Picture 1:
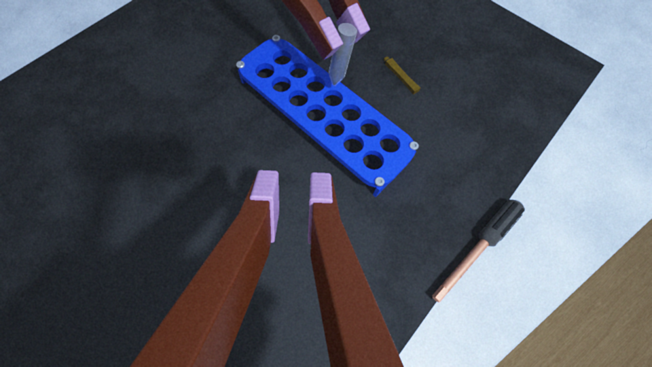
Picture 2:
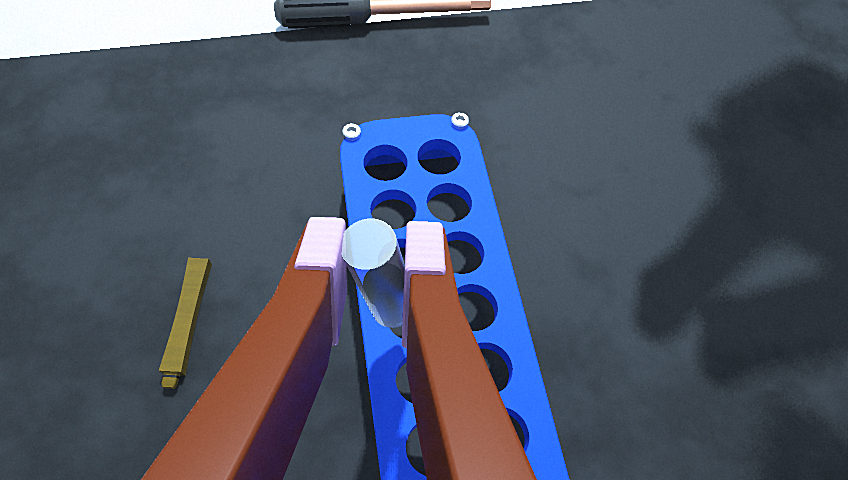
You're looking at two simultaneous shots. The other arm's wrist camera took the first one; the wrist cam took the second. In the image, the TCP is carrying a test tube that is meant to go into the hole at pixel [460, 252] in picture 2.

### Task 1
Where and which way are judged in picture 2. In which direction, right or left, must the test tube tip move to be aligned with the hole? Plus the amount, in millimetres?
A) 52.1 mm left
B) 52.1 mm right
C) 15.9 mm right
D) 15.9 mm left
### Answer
C
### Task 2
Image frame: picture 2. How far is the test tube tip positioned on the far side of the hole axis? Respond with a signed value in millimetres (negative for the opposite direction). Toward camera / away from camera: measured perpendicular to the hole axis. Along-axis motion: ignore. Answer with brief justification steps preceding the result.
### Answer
Picture 2: tip at [399, 319], hole at [460, 252]
Picture 1: tip at [334, 84], hole at [334, 127]
Let g be the gap along the axis, d the offset away from picture 2's camera, and s the offset to the right in picture 2
s ≈ -15.9 mm
In picture 2 it looks -24.0 mm out along the axis: 0.46 g + 0.88 d + 0.08 s = -24.0
In picture 1 it looks 33.8 mm out along the axis: 0.53 g - 0.7 d - 0.48 s = 33.8
Solving: g = 9.0 mm, d = -30.5 mm
Answer: -30.5
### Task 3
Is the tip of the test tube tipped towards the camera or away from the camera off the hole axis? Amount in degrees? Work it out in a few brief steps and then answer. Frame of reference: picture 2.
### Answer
Tip at [399, 319]
50 mm back along its center line: [368, 243]
If it were straight, that would be at [401, 242]
The difference has a component of 5.1 px towards the camera
At about 4.01 px/mm, that's 5.1 / 4.01 = 1.3 mm
Its back end leans asin(1.3 / 50) = 1° that way, so its tip points away from the camera
Answer: away, 1°
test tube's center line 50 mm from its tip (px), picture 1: [347, 29]
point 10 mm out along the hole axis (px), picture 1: [335, 120]
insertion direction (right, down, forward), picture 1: [-0.03, 0.37, 0.93]
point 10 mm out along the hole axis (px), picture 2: [463, 238]
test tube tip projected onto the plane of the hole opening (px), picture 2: [398, 329]
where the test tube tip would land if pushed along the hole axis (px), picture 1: [333, 91]
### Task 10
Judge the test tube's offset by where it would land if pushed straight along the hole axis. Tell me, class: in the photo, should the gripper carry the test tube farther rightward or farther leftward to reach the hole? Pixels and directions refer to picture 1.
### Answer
It should carry it farther rightward.
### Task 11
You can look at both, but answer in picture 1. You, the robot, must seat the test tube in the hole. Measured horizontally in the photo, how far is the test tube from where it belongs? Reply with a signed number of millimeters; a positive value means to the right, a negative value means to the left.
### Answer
-3.9 mm
